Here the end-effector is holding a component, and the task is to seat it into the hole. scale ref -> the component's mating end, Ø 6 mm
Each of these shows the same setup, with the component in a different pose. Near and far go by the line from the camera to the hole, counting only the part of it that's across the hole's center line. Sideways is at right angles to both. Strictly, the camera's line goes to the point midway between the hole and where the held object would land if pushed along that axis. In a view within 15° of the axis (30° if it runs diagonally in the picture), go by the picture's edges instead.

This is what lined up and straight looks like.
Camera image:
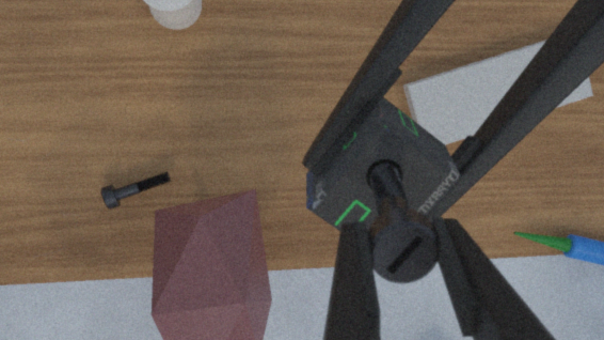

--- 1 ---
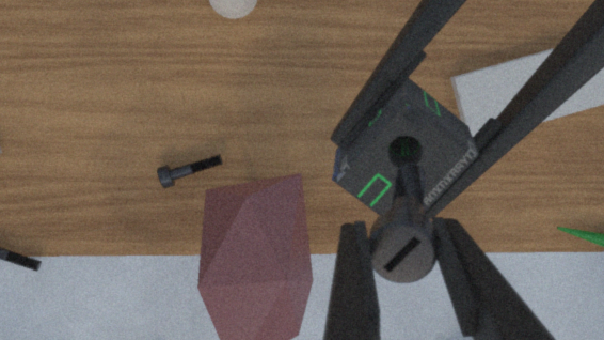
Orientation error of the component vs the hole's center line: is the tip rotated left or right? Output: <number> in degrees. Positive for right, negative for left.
+5
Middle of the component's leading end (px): (411, 176)

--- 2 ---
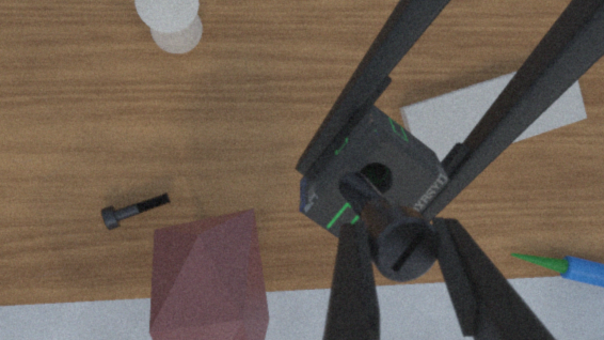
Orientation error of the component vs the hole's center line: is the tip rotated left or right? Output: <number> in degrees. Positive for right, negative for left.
-13
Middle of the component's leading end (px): (352, 184)

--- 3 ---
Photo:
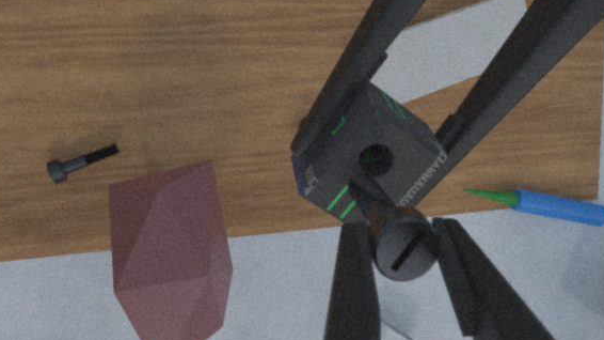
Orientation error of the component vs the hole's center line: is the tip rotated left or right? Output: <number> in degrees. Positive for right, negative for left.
-6
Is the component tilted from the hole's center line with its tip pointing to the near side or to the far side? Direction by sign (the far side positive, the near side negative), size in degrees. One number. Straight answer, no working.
+6
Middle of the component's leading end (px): (361, 185)

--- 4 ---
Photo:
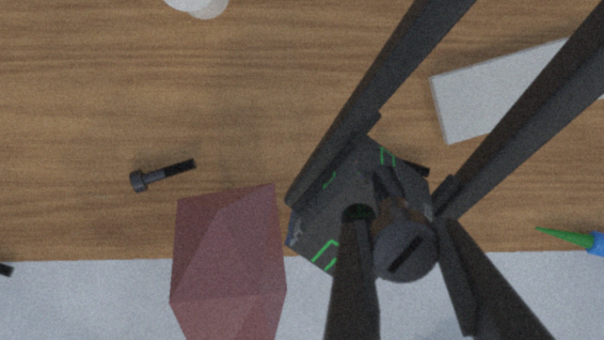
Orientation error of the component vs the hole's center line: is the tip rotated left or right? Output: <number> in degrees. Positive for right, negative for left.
-5
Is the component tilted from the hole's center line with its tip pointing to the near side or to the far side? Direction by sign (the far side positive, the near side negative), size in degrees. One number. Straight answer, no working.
+3
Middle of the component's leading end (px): (384, 176)

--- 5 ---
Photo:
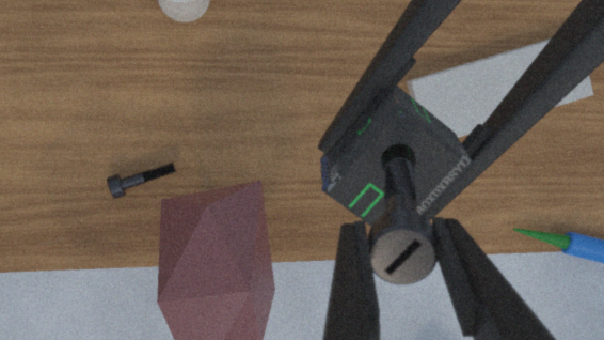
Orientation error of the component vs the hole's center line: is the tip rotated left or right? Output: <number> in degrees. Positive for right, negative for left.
+6
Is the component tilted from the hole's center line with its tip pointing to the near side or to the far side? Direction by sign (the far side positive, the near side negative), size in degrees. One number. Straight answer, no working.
-1
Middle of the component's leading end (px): (399, 170)

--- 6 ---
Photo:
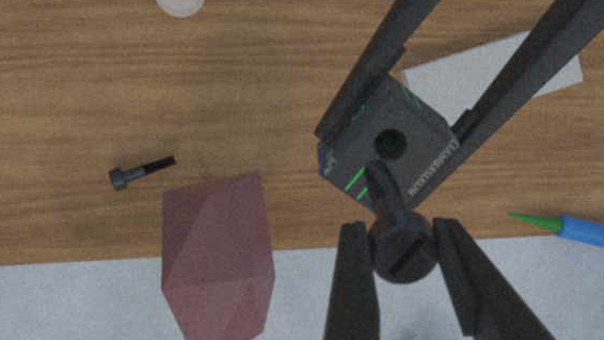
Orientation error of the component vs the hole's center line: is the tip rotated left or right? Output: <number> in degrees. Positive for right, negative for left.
-2
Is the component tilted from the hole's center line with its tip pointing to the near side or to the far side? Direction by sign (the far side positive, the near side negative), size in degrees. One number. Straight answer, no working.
-3
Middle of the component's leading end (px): (377, 172)
